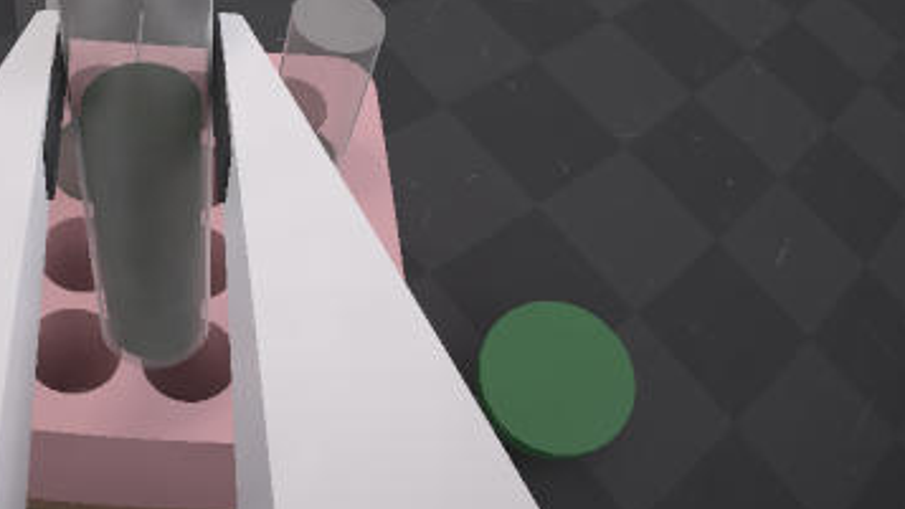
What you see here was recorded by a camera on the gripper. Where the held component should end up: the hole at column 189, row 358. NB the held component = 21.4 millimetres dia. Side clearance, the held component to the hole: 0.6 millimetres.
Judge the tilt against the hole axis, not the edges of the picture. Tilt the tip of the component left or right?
Left
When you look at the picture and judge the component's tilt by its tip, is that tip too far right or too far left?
The tip is too far right.
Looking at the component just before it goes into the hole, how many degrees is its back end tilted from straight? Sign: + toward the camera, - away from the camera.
-5.3°
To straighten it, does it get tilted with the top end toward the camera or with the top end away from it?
Top toward
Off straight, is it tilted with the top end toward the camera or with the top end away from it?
Top away
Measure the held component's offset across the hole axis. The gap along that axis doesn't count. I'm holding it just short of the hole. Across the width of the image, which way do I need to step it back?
To the right.
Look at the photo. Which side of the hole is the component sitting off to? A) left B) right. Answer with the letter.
A
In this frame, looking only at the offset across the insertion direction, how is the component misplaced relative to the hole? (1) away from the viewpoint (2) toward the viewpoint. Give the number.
2
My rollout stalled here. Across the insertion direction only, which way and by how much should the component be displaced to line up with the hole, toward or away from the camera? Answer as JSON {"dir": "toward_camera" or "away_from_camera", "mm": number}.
{"dir": "away_from_camera", "mm": 8.6}
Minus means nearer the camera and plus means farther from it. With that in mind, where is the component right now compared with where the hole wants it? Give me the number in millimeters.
-8.6 mm
